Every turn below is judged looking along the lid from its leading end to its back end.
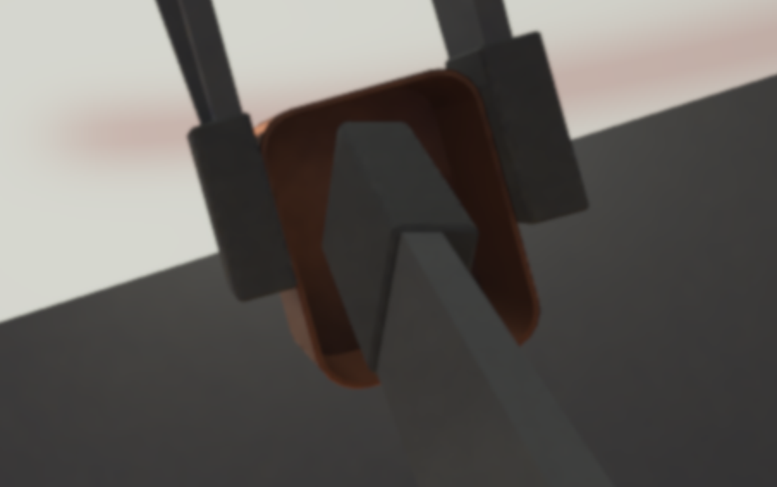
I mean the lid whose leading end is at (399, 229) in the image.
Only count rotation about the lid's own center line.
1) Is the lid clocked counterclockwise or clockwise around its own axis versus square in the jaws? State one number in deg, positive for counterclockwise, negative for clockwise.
0

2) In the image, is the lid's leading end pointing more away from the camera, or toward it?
toward
